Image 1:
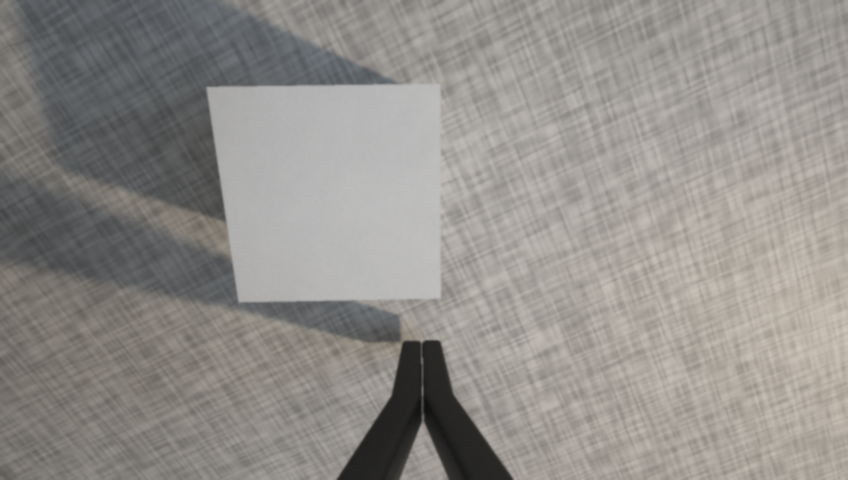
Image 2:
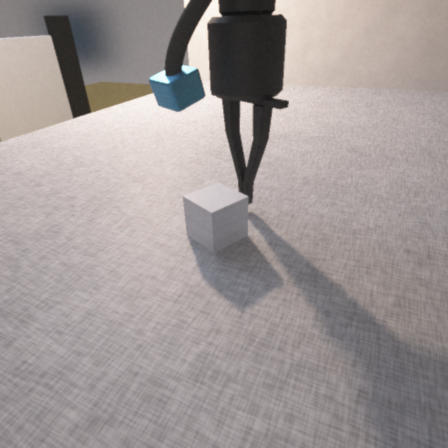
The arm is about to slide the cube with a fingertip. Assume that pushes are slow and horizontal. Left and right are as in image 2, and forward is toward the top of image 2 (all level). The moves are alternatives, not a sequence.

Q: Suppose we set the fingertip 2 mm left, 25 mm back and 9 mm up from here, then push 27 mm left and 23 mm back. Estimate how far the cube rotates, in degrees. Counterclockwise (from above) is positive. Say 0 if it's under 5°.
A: 0

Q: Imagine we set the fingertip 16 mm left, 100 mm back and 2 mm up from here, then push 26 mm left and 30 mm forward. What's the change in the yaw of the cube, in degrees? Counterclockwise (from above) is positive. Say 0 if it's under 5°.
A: -32

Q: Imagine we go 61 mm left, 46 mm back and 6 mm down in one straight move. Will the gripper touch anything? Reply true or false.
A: true

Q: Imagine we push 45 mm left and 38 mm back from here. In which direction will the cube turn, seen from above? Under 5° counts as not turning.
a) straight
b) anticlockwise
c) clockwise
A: b

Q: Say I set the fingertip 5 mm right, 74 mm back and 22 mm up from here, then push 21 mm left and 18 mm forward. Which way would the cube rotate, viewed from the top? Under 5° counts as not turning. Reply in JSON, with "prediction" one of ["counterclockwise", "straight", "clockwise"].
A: {"prediction": "counterclockwise"}

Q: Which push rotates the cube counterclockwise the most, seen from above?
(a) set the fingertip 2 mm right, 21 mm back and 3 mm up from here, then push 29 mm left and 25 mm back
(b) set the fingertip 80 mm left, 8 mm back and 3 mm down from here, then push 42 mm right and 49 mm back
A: (b)

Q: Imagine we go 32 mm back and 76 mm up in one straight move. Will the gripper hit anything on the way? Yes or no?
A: No

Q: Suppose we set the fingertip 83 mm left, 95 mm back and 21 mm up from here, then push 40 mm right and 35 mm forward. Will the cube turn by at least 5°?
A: No.

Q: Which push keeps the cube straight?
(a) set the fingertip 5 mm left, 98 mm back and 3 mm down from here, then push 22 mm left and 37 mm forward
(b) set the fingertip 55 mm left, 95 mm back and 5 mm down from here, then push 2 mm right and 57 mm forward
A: (a)
